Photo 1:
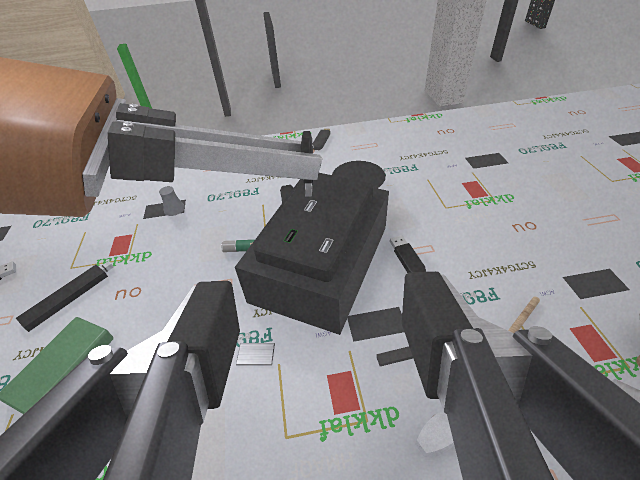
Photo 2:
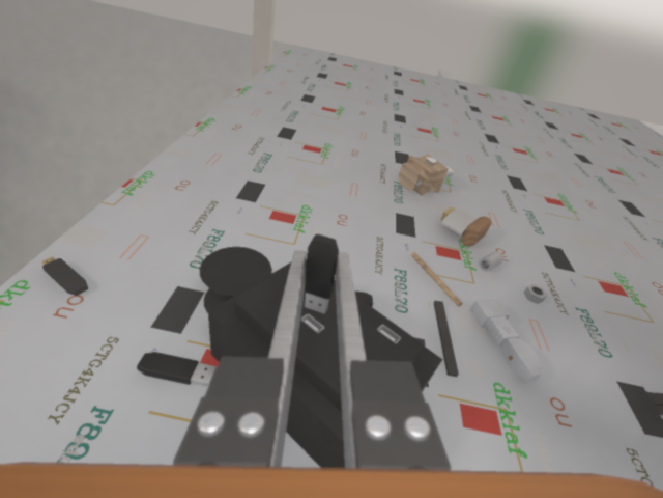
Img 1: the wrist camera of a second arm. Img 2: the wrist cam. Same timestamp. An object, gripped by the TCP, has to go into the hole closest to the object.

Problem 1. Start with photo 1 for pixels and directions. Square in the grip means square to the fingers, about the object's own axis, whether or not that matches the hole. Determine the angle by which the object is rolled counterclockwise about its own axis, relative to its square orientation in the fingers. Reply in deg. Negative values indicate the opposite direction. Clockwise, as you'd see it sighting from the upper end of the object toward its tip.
-20
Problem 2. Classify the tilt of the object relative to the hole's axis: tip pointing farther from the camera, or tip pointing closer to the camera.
closer
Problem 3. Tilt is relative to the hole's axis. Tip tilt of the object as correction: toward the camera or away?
As correction, the tip should be tilted 4° away from the camera.
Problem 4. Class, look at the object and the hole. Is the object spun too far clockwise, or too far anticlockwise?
anticlockwise
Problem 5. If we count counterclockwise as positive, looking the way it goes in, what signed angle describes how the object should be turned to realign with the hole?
-20°
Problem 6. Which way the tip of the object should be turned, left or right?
It should be turned to the right.
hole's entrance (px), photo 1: (310, 205)
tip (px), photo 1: (309, 192)
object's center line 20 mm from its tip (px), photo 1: (308, 168)
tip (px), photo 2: (316, 307)
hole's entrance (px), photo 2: (312, 323)
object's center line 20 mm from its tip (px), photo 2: (319, 280)
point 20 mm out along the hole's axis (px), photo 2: (317, 299)
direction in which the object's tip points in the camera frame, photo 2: [-0.11, 0.80, 0.60]
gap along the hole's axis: 13 mm
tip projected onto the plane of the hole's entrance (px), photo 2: (312, 323)
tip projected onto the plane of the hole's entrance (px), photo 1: (310, 205)
